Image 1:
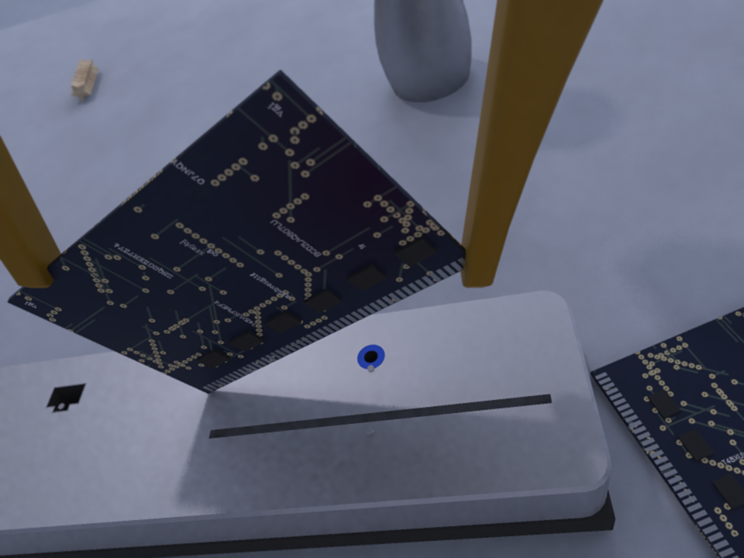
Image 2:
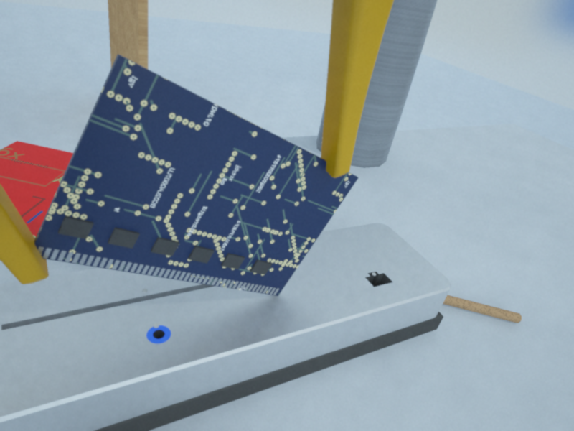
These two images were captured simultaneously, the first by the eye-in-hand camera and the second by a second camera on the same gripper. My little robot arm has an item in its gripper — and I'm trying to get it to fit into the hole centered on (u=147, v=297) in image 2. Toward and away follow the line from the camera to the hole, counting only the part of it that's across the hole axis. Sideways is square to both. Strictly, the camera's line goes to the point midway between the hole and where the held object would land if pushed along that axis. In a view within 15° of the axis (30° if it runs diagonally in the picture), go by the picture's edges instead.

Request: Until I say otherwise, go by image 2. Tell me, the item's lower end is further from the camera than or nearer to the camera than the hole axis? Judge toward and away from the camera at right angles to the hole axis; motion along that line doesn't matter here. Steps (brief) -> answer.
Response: Image 2: leading end at (179, 279), hole at (147, 297)
Image 1: leading end at (322, 336), hole at (370, 417)
Let g be the gap along the axis, d the offset away from image 2's camera, and s the offset to the right in image 2
s ≈ 11.7 mm
In image 2 it looks 5.8 mm out along the axis: 0.72 g + 0.7 d - 0.03 s = 5.8
In image 1 it looks 24.9 mm out along the axis: 0.5 g - 0.65 d + 0.58 s = 24.9
Solving: g = 20.4 mm, d = -12.2 mm
Answer: Nearer
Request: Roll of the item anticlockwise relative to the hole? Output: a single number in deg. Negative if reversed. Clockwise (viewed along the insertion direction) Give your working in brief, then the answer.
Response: Across its leading end, its midline runs from (38, 256) to (273, 294)
Matched to the hole, that would run from (38, 255) to (273, 295)
So it's rolled about 1° anticlockwise
Answer: 1
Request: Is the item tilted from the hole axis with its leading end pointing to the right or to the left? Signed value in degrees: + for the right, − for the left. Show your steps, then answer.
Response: Leading end at (179, 279)
50 mm back along its center line: (248, 161)
If it were straight, that would be at (185, 152)
The difference has a component of 65.9 px to the right
At about 3.24 px/mm, that's 65.9 / 3.24 = 20.3 mm
Its top leans asin(20.3 / 50) = 24° that way, so its leading end points to the left
Answer: -24
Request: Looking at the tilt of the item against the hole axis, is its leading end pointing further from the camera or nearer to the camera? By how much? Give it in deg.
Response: Nearer, 8 degrees
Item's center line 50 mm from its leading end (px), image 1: (164, 238)
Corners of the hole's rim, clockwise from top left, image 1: (215, 429), (544, 394), (546, 403), (213, 438)
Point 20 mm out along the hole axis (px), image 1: (350, 382)
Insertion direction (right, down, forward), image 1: [0.25, 0.62, 0.75]
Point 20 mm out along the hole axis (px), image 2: (146, 259)
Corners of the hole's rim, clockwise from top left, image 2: (6, 323), (253, 274), (255, 277), (6, 329)
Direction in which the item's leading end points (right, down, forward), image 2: [-0.52, 0.81, 0.27]
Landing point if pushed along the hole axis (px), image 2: (177, 319)
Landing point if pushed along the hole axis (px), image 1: (343, 374)
